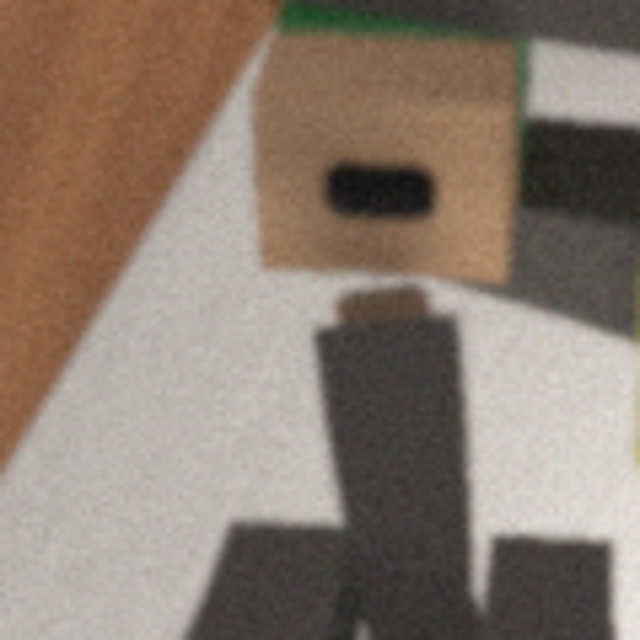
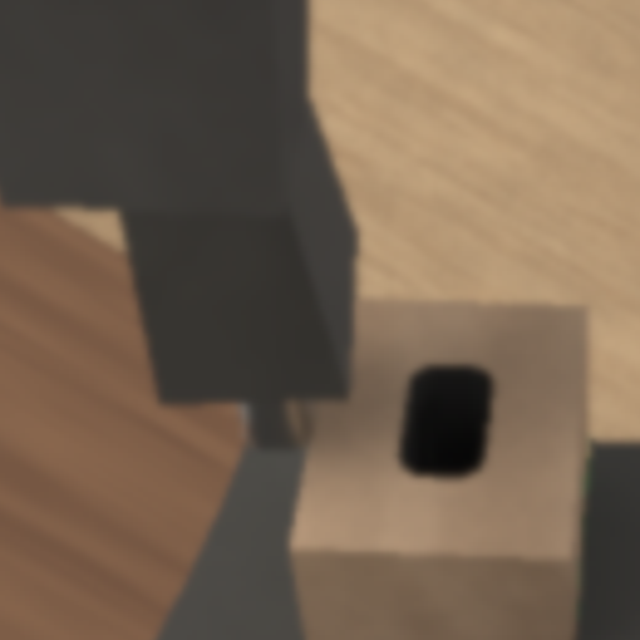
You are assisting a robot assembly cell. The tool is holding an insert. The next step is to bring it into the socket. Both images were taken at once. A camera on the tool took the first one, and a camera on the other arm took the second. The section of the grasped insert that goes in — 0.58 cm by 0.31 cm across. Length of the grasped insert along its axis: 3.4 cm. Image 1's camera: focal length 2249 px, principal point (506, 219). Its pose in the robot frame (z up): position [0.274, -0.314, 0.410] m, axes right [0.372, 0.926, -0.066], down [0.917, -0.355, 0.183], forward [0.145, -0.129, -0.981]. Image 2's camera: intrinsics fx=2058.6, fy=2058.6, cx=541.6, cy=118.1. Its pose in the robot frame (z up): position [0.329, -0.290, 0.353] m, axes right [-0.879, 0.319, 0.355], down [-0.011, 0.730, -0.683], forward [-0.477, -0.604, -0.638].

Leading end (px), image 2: (285, 398)
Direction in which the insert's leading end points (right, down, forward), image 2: [0.04, 0.61, 0.79]
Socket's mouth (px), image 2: (446, 420)
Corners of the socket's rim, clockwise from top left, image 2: (412, 364), (494, 367), (482, 478), (396, 475)
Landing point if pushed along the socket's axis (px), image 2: (288, 417)
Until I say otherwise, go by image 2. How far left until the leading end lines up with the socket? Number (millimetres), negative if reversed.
-7.0
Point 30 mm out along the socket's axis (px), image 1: (303, 531)
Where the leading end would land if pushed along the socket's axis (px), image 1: (385, 293)
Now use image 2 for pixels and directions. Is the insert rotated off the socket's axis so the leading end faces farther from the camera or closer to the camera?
Farther
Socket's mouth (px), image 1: (380, 191)
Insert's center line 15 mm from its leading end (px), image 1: (402, 467)
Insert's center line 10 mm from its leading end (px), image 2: (250, 274)
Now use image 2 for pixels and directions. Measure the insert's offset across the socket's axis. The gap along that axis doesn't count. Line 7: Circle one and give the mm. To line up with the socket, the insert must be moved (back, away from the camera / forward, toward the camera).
Forward, toward the camera, 1.4 mm
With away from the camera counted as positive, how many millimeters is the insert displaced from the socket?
1.4 mm
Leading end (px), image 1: (383, 304)
